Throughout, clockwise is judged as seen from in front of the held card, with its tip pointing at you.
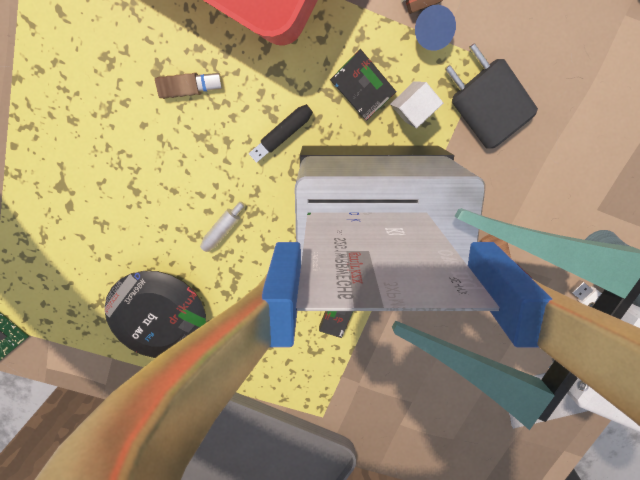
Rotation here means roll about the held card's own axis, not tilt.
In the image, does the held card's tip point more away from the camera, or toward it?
Away

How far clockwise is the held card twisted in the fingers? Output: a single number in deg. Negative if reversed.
0
